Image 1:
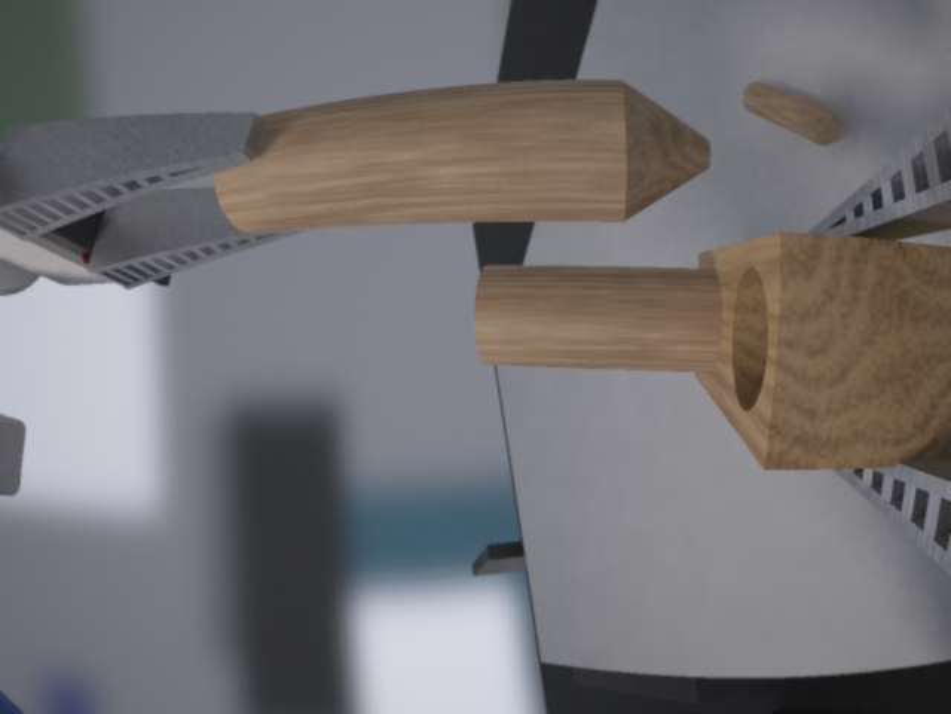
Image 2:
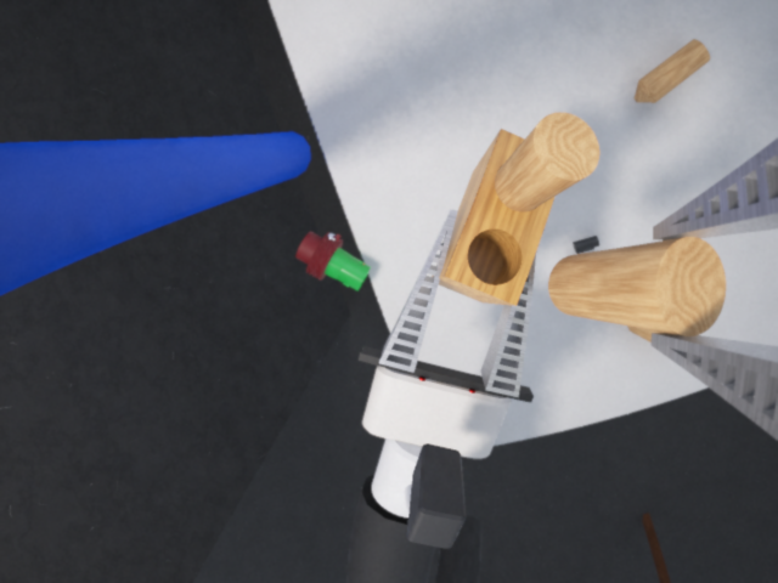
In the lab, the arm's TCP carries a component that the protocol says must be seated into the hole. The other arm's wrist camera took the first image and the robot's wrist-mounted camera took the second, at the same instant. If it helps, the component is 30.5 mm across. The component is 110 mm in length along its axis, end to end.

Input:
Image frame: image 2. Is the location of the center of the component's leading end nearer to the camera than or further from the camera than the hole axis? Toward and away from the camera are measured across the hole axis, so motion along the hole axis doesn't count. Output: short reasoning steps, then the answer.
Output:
Image 2: tip at [562, 285], hole at [495, 256]
Image 1: tip at [707, 154], hole at [748, 338]
Let g be the gap along the axis, d the offset away from image 2's camera, and s the offset downward in image 2
s ≈ 21.4 mm
In image 2 it looks 29.5 mm out along the axis: 0.26 g + 0.95 d - 0.17 s = 29.5
In image 1 it looks 7.6 mm out along the axis: 0.97 g + 0.11 d - 0.23 s = 7.6
Solving: g = 9.2 mm, d = 32.4 mm
Answer: further
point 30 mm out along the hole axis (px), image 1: [612, 334]
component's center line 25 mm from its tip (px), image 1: [591, 150]
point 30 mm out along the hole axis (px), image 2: [510, 251]
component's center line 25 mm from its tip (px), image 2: [581, 285]
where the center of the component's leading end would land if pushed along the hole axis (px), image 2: [555, 285]
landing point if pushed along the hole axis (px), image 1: [749, 156]
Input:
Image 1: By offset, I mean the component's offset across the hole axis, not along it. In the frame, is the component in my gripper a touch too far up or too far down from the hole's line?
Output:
up
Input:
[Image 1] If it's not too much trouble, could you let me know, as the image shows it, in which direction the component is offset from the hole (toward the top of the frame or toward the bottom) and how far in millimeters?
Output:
Toward the top of the frame, 38.8 mm
